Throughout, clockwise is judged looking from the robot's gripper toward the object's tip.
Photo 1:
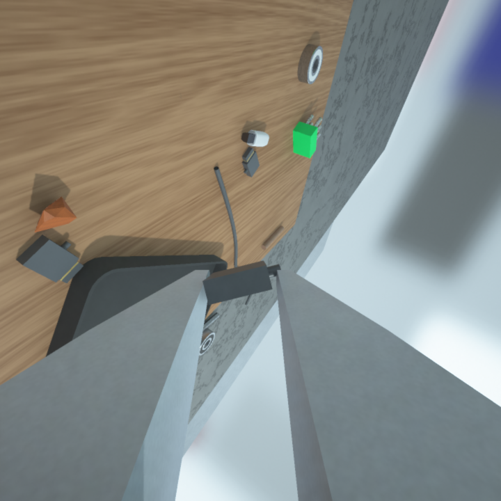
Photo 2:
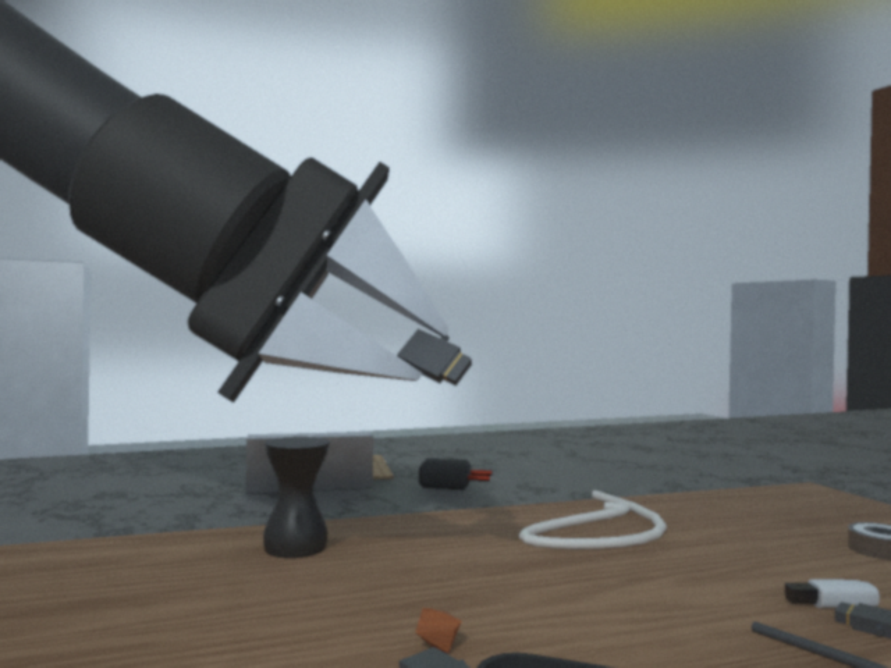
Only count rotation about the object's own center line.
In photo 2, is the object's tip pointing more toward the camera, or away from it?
toward
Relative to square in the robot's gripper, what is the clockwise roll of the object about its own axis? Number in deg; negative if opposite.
-14
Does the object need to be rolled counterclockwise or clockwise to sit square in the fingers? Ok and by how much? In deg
14° clockwise
